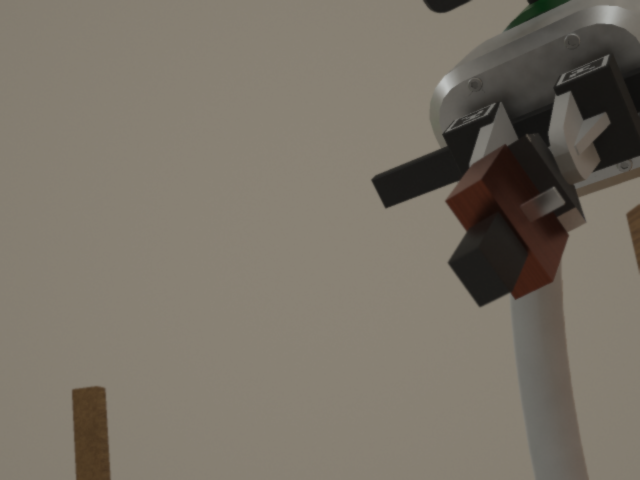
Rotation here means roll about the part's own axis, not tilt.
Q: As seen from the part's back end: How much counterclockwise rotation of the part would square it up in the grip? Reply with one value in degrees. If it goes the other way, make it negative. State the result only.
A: 11
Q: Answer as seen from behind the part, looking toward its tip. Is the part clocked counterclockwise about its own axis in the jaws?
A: No
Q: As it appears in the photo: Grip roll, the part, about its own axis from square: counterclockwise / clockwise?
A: Counterclockwise
